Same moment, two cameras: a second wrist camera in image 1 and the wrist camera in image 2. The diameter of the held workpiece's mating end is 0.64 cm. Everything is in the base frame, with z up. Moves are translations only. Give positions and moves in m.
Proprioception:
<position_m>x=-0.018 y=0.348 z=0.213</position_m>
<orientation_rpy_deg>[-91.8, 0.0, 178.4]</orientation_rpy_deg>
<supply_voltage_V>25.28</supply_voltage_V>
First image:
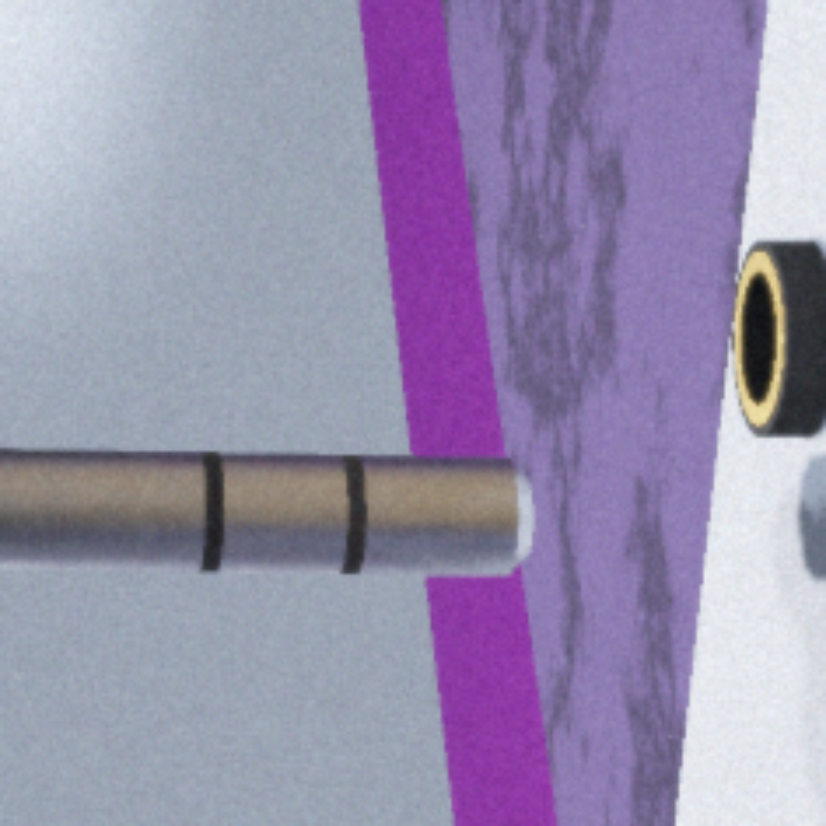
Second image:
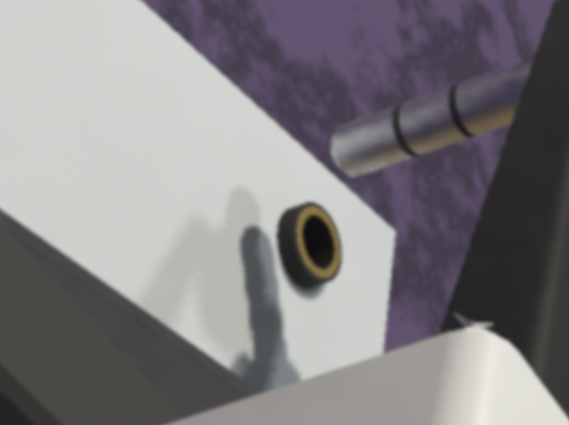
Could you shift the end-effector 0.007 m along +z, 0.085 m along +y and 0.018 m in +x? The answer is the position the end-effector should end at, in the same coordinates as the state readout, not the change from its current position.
x=0.000 y=0.433 z=0.220
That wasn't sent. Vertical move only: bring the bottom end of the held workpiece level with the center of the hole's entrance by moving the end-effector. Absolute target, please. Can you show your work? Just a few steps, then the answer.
Now at x=-0.018 y=0.348 z=0.213
Move by x=0.000 y=0.000 z=-0.011
x: -0.018 + 0.000 = -0.018
y: 0.348 + 0.000 = 0.348
z: 0.213 - 0.011 = 0.202
=> x=-0.018 y=0.348 z=0.202
